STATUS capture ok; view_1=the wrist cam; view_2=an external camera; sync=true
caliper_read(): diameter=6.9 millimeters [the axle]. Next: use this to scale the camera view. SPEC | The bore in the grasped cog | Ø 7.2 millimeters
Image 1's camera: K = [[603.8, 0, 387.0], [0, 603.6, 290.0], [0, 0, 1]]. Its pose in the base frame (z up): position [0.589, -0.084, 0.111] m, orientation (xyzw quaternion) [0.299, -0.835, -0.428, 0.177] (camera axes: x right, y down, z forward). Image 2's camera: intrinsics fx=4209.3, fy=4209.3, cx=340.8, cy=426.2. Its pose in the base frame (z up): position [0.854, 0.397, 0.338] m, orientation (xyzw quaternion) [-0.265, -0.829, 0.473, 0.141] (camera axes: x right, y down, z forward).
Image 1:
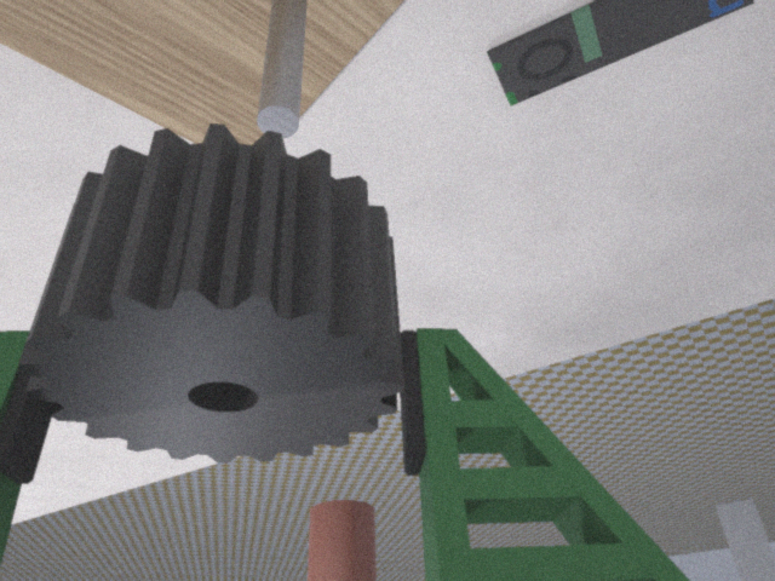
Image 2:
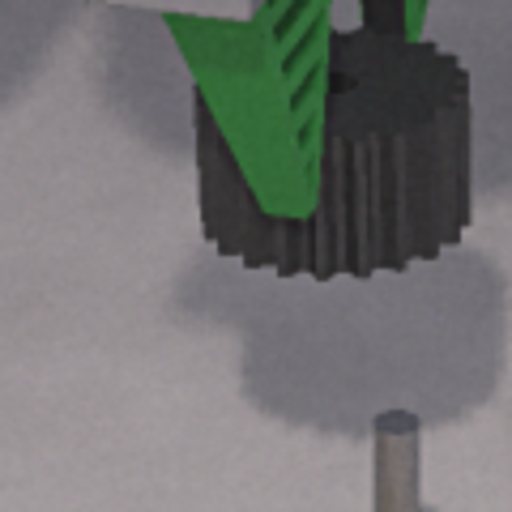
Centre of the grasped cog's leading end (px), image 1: [240, 247]
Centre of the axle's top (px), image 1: [278, 122]
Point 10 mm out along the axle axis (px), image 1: [273, 165]
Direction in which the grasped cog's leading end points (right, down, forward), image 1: [-0.05, -0.81, 0.59]
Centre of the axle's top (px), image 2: [396, 422]
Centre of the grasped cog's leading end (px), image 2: [336, 217]
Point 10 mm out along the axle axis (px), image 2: [395, 361]
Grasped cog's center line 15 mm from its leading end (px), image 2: [333, 119]
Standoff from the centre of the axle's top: 32.8 mm
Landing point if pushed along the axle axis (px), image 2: [340, 420]
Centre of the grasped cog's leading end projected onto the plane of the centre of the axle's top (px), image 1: [261, 82]

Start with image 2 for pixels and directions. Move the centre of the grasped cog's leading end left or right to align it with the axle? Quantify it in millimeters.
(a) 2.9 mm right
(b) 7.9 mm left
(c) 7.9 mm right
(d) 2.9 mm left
c

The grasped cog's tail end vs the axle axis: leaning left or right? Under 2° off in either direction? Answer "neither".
neither

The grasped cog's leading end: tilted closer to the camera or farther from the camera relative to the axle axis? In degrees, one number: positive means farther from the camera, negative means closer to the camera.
-1

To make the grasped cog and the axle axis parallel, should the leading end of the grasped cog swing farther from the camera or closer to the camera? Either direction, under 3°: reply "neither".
neither

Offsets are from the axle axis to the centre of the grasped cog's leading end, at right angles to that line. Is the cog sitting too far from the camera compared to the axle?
Yes

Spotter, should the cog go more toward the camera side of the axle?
Yes

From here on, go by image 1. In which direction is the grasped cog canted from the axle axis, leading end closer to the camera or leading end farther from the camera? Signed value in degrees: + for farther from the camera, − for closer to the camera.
1

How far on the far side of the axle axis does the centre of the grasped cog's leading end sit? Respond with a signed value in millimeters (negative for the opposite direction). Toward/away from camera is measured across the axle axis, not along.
-7.3

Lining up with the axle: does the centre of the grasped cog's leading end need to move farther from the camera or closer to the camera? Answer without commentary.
Farther
